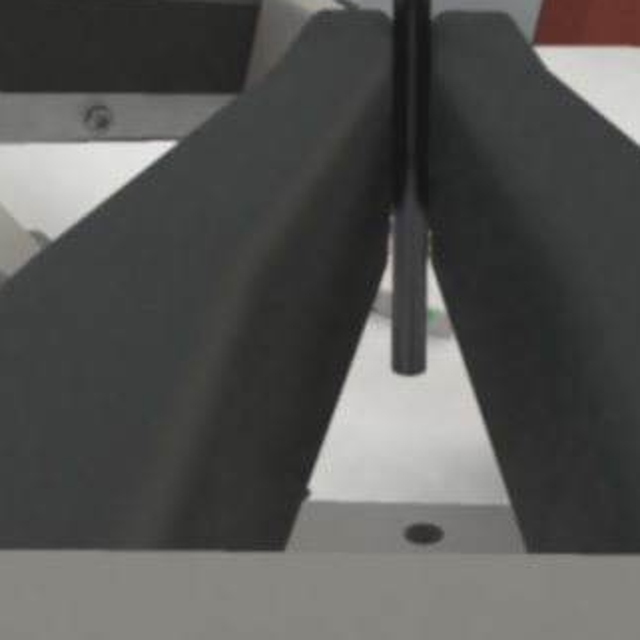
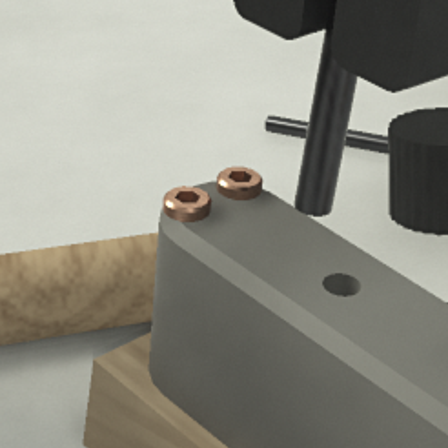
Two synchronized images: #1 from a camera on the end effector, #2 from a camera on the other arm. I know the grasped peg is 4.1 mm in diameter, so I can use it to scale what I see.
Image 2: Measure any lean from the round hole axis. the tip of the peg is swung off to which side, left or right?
left
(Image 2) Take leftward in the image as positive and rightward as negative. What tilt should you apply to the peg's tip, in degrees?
-2°
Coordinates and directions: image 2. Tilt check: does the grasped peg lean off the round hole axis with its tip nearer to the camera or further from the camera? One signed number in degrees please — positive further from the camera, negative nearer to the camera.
-3
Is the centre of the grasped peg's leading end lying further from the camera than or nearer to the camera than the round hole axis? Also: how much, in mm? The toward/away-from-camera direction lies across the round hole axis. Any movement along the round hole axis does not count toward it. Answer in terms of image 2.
9 mm nearer
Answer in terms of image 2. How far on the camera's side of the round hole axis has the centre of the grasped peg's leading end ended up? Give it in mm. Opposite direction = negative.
9
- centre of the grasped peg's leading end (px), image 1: (408, 368)
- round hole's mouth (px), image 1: (423, 533)
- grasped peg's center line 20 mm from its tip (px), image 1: (410, 205)
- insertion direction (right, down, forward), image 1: [-0.01, 0.97, 0.24]
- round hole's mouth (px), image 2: (341, 284)
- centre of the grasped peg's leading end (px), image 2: (313, 206)
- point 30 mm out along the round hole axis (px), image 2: (377, 56)
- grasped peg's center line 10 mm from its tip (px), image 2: (328, 122)
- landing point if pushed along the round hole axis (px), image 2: (296, 323)
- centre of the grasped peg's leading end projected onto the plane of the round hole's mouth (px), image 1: (407, 491)
